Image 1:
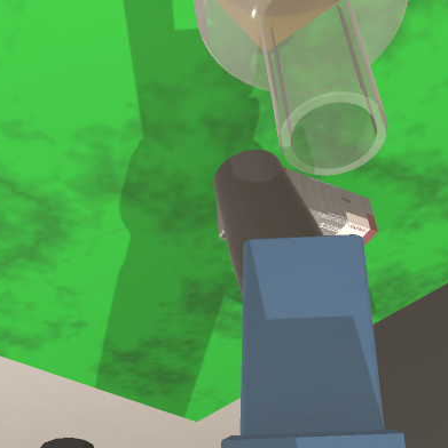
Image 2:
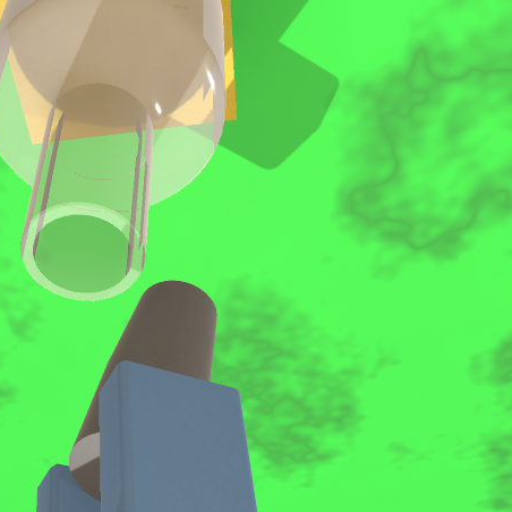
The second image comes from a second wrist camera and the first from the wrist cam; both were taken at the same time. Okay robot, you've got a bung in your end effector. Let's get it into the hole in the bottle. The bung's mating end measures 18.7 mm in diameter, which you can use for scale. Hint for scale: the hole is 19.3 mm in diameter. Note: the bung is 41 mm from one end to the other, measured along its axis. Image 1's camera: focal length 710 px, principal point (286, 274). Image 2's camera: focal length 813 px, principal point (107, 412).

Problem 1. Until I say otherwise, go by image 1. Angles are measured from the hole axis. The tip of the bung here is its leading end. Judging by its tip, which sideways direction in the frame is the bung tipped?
Left
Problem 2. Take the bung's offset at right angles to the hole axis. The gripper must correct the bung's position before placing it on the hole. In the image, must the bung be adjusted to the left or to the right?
To the right
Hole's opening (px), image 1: (333, 137)
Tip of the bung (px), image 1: (248, 177)
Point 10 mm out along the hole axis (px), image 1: (341, 168)
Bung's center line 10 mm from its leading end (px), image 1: (261, 209)
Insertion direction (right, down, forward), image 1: [-0.12, -0.79, 0.60]
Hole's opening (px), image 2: (82, 255)
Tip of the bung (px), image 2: (177, 313)
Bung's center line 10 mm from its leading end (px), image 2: (167, 347)
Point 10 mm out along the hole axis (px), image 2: (77, 290)
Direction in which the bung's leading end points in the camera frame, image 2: [0.24, -0.70, 0.67]
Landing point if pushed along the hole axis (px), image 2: (178, 285)
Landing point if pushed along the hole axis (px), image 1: (245, 152)
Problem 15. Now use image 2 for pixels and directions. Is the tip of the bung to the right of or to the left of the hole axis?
Right
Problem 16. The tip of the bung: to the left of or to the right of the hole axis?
Right
